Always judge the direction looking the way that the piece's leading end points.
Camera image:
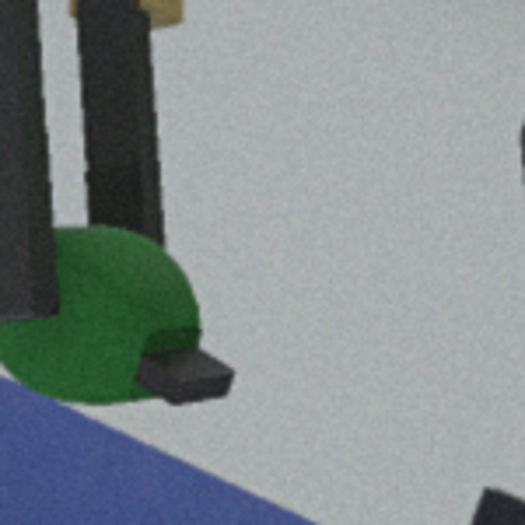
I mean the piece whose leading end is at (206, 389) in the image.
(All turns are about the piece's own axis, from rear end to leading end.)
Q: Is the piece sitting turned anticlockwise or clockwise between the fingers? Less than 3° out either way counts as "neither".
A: clockwise

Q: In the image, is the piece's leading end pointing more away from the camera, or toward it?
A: toward
